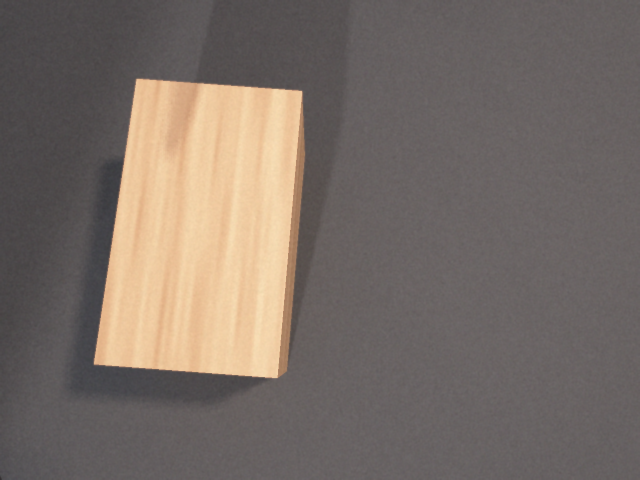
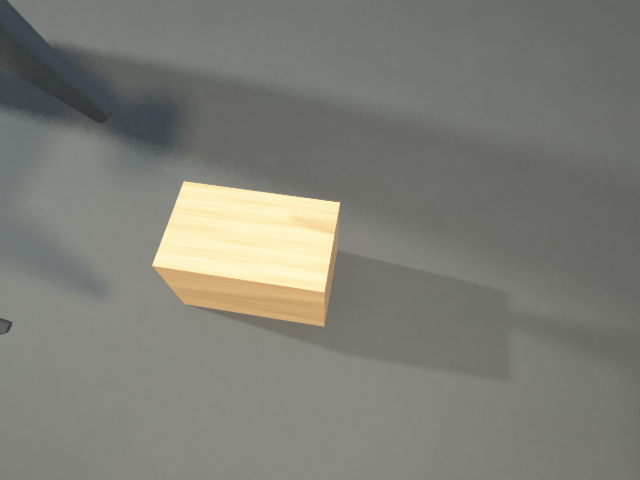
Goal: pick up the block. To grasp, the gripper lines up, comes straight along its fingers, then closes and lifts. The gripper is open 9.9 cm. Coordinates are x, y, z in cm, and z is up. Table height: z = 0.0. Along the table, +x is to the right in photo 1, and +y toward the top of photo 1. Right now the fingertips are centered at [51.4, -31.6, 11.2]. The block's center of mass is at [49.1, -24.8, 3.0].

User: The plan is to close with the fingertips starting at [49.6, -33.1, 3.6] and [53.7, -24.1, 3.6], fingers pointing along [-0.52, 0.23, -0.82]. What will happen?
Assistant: It slips out as the fingers close.
